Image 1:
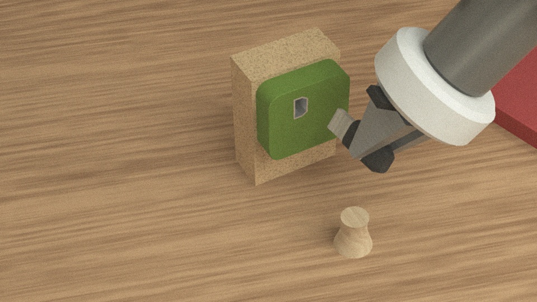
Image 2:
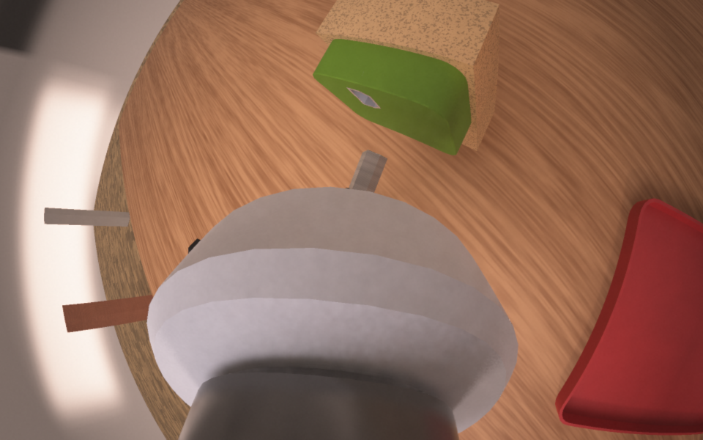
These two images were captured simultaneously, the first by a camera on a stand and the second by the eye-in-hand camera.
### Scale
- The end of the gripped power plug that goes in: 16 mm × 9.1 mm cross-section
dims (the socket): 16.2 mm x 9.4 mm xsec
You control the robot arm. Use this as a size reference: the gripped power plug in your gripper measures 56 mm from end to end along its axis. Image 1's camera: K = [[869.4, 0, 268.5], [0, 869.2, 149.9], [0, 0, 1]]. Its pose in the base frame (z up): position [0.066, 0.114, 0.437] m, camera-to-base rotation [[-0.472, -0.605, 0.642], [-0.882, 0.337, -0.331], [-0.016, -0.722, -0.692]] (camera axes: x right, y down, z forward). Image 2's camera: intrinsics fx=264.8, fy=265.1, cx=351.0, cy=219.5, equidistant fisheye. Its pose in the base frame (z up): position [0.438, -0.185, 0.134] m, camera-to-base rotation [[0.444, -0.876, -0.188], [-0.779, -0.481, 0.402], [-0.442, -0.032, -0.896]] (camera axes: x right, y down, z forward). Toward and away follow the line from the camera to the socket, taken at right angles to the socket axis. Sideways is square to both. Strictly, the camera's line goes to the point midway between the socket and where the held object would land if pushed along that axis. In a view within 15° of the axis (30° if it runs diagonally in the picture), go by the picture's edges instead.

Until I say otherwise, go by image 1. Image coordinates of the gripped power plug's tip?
(336, 118)
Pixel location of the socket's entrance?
(300, 107)
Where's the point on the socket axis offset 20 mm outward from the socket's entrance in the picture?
(315, 123)
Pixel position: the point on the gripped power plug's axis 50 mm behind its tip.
(381, 159)
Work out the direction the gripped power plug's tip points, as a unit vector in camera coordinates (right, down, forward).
[-0.56, -0.57, 0.60]
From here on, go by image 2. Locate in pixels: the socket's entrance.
(365, 99)
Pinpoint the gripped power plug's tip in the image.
(374, 154)
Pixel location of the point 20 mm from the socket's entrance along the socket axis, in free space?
(345, 137)
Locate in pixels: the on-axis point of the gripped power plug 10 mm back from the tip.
(366, 176)
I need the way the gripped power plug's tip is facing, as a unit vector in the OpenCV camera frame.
[0.36, -0.92, -0.15]
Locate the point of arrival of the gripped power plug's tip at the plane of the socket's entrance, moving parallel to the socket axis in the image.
(397, 110)
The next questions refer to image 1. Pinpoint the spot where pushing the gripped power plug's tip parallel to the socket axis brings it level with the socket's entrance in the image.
(320, 100)
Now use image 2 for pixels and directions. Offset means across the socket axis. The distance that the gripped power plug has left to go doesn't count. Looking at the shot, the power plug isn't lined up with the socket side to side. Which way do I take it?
Left
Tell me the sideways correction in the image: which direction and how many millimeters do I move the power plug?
Left, 14.7 mm
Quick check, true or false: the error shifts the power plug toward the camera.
True
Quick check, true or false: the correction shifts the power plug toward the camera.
False
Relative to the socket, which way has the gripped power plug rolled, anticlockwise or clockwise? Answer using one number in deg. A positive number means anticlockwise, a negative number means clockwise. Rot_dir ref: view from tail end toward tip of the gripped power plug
-33
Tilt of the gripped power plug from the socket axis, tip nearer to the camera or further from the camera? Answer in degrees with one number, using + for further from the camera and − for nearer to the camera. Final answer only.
3
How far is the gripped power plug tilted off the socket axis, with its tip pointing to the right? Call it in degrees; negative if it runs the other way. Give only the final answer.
-5
